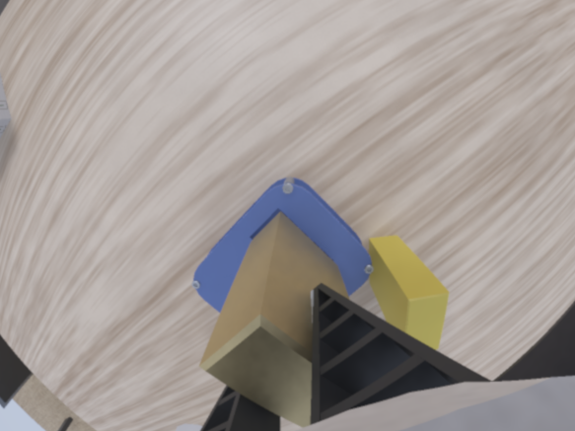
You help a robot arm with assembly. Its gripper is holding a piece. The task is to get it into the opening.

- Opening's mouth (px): [292, 249]
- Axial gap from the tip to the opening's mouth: 6 mm
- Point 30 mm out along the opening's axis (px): [290, 278]
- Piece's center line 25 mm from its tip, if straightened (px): [293, 277]
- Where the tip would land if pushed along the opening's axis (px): [295, 248]

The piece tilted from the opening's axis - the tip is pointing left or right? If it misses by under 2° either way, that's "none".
none

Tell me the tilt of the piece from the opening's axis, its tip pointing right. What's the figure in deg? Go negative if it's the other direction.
-1
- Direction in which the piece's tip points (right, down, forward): [-0.01, -0.30, 0.95]
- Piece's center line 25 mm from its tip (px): [295, 276]

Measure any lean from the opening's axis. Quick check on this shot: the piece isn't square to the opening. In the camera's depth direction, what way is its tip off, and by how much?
Away from the camera, 2°

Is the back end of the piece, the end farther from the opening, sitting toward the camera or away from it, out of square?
Toward the camera
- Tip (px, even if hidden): [295, 252]

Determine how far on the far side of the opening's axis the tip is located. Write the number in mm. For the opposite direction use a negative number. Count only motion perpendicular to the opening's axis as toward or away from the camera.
-1
